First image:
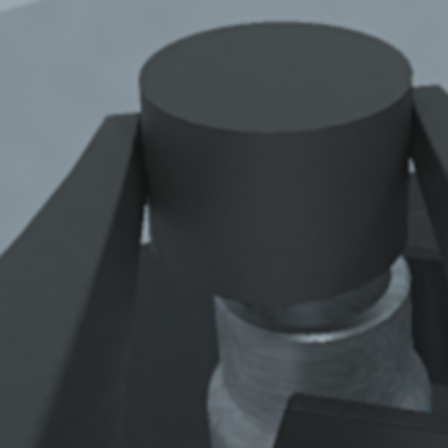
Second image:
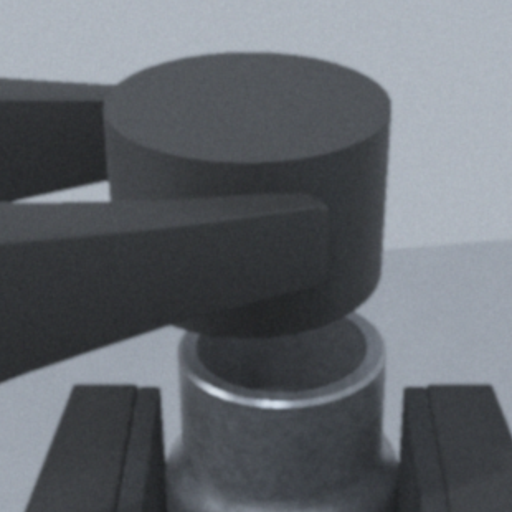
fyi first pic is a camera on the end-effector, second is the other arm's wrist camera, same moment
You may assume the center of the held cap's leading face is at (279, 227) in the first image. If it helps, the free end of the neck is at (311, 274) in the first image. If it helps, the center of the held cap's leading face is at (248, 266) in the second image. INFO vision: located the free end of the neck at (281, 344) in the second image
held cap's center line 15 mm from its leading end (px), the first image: (276, 93)
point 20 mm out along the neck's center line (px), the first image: (300, 105)
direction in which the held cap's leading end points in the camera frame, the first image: [0.01, 0.94, 0.33]
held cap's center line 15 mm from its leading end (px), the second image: (247, 126)
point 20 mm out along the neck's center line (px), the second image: (281, 159)
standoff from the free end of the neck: 8 mm
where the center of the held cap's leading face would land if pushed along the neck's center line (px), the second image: (249, 332)
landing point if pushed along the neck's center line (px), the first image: (284, 291)

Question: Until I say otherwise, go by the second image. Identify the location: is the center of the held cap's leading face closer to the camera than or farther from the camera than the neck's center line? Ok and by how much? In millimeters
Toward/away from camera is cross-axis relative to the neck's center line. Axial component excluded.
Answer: farther, 2 mm

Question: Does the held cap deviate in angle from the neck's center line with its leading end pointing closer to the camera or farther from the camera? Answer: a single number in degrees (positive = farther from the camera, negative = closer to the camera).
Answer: 3

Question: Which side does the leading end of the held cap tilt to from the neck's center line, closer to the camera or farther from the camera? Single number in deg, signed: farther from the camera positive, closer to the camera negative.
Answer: 3
